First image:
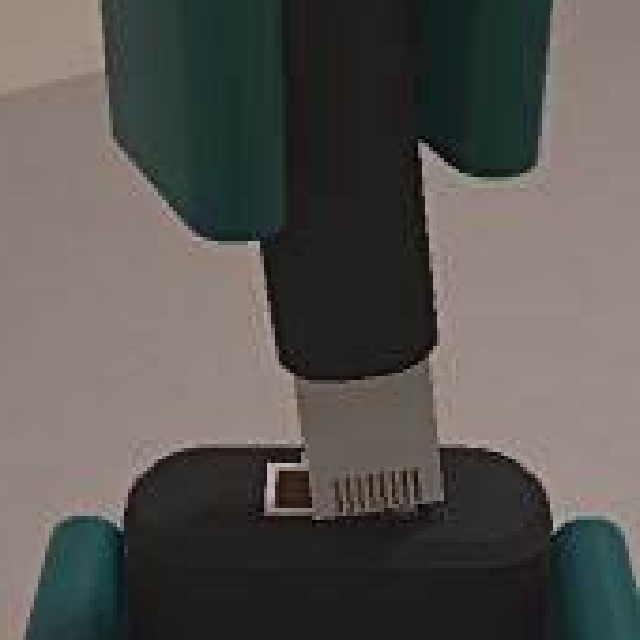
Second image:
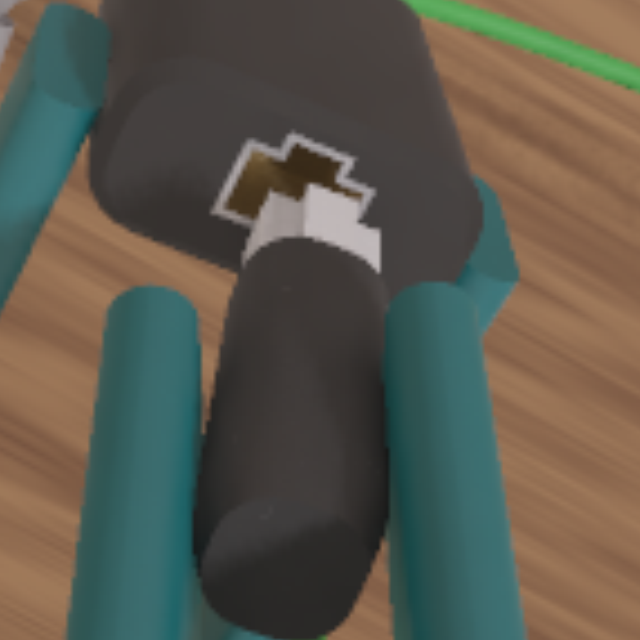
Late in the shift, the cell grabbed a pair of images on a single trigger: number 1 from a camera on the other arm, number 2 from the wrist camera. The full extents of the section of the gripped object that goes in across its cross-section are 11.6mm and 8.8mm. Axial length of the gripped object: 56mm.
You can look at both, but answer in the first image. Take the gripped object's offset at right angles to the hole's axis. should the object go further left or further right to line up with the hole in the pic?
further left
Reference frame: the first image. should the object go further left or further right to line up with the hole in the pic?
further left
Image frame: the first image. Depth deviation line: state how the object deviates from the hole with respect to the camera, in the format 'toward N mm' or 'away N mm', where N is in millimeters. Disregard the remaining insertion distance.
toward 2 mm
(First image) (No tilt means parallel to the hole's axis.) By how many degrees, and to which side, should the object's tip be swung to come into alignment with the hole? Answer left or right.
7.2 degrees, left
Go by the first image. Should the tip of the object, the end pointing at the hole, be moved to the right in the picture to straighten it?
No
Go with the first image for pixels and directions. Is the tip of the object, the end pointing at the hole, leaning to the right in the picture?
Yes
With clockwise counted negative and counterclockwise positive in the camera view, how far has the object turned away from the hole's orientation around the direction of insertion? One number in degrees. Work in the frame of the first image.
+5.0°
